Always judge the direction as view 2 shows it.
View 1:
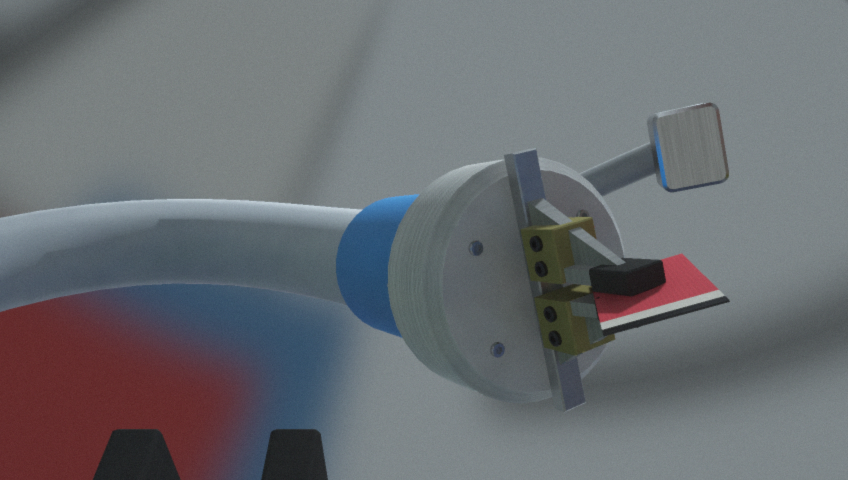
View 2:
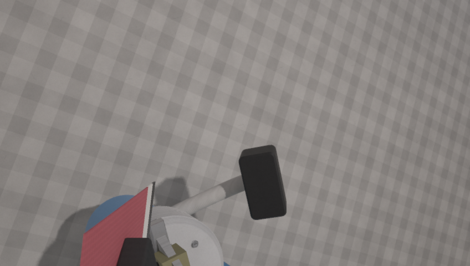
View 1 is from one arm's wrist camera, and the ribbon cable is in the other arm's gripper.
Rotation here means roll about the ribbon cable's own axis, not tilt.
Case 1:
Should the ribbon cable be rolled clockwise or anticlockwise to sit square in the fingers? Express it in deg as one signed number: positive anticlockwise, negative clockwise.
7
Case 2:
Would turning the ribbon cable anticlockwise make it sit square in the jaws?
Yes
